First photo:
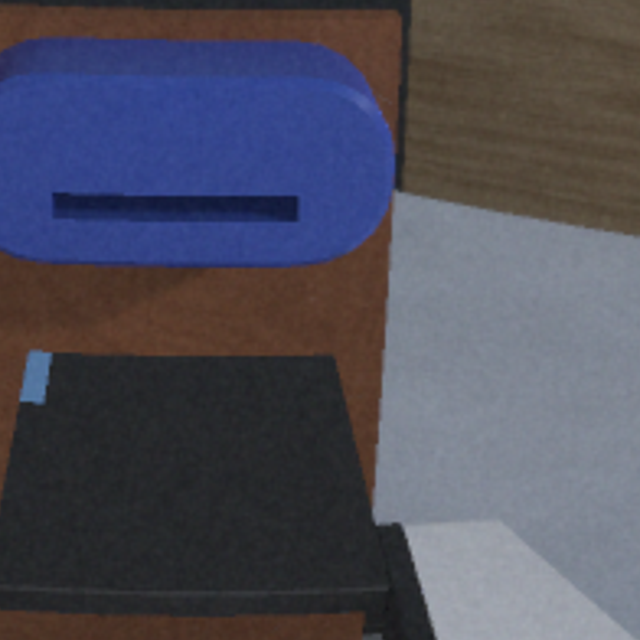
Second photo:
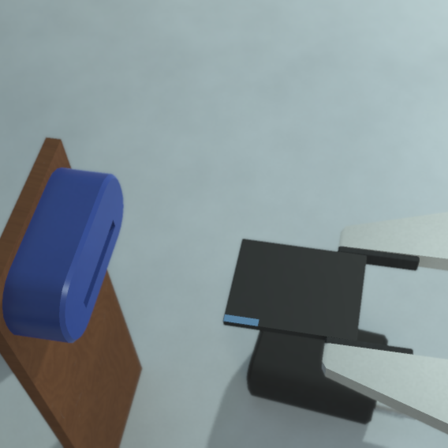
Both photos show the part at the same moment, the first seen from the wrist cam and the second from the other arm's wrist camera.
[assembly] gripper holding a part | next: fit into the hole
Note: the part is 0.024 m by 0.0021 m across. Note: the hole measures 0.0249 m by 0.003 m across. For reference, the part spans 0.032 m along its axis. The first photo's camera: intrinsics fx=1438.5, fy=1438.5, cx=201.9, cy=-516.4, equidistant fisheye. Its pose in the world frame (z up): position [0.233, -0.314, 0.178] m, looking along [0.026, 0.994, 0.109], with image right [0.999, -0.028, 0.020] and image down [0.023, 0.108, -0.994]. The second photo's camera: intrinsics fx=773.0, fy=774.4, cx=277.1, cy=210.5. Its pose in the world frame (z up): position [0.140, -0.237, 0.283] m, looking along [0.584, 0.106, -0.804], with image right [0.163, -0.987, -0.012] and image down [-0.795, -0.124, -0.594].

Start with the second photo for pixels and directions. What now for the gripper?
It's lined up and straight, so push it straight in.
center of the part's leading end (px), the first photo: (181, 365)
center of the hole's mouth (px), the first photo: (175, 209)
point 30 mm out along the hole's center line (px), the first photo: (179, 343)
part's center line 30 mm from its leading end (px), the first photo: (187, 587)
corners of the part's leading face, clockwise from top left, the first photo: (29, 350), (334, 353), (332, 375), (29, 371)
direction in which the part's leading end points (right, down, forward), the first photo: [-0.02, 0.10, 0.99]
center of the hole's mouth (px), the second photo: (100, 262)
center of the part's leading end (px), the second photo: (232, 280)
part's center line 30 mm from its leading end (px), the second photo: (353, 297)
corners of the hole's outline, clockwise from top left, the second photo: (113, 219), (115, 226), (86, 308), (83, 302)
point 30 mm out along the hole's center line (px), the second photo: (216, 278)
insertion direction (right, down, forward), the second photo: [-0.99, -0.12, 0.11]
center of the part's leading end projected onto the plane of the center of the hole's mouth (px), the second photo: (100, 262)
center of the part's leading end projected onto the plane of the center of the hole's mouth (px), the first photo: (176, 208)
